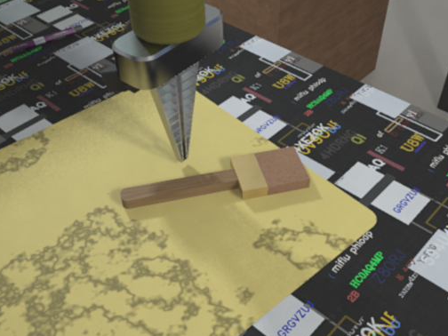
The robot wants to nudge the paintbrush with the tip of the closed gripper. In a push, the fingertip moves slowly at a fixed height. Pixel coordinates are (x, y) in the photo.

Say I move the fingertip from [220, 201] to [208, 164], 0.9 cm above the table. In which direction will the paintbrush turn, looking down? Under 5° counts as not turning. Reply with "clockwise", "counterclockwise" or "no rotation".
clockwise
